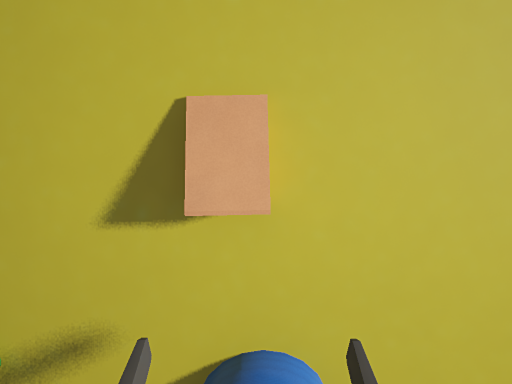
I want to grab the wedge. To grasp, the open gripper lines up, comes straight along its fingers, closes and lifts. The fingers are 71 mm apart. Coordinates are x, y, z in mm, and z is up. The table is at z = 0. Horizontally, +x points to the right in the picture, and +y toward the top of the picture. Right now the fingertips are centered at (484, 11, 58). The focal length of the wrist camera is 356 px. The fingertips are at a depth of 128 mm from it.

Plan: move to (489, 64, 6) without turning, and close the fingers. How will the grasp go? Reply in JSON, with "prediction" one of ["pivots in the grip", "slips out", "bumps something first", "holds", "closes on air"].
{"prediction": "holds"}
